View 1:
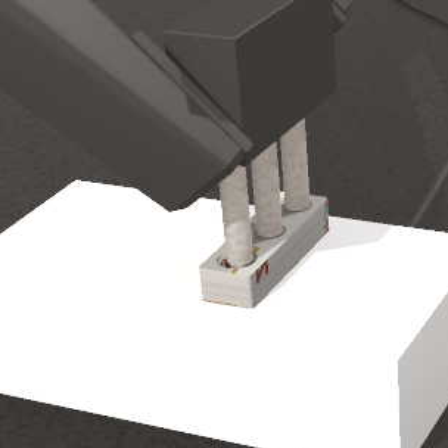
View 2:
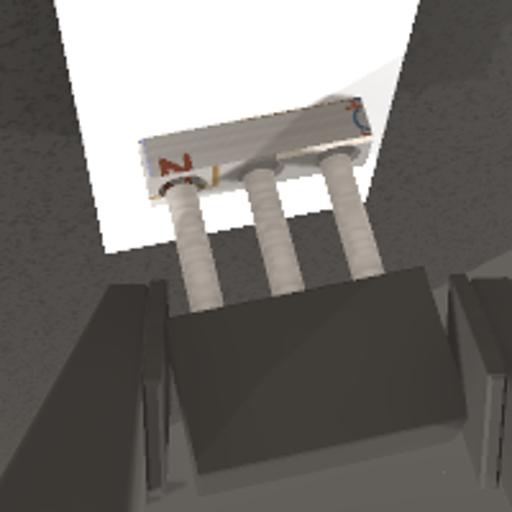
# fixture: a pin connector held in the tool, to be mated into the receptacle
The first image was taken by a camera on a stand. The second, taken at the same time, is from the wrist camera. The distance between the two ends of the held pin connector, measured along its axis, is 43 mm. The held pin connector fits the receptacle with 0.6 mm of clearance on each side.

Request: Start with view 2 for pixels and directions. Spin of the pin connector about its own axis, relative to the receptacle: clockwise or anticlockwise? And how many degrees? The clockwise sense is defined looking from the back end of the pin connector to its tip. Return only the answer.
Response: 1° clockwise

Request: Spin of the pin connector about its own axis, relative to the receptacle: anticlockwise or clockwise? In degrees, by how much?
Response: 1° clockwise

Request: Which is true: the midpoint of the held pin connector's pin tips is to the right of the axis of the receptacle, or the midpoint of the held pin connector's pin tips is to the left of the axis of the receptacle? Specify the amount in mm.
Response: 0.5 mm left

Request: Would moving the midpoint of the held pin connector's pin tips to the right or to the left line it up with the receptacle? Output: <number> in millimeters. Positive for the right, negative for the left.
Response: 0.5

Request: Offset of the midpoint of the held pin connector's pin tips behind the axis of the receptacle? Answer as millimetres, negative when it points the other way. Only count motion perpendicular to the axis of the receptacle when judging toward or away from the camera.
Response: 0.9

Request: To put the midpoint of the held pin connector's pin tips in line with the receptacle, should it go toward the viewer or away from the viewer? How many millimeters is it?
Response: 0.9 mm toward

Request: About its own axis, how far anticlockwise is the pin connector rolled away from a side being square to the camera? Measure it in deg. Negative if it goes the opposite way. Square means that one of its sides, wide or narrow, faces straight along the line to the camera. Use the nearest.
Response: -9

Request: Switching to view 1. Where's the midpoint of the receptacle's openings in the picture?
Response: (266, 230)

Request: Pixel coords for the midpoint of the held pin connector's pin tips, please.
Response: (269, 231)

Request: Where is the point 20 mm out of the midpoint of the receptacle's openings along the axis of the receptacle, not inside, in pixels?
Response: (257, 129)

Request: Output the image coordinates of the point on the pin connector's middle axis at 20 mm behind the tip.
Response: (261, 130)

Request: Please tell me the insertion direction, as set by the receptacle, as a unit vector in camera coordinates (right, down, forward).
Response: [0.04, 0.86, 0.51]

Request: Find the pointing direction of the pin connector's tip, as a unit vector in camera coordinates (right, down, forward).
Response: [0.04, 0.86, 0.51]

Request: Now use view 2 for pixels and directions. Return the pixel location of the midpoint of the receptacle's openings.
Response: (260, 172)

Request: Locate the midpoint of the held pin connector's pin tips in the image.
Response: (258, 176)

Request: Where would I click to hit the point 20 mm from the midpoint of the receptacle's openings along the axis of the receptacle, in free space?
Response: (292, 294)

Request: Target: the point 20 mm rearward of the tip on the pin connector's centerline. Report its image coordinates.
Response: (290, 298)

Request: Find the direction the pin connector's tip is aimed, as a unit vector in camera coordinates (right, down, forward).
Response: [-0.21, -0.85, 0.47]

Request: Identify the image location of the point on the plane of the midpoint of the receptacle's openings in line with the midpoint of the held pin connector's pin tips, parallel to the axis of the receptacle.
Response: (258, 175)

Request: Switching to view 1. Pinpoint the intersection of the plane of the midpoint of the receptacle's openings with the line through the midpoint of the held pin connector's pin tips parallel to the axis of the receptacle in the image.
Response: (270, 232)

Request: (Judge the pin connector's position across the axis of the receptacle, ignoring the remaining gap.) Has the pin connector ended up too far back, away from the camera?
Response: No

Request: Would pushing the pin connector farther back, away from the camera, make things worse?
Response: No
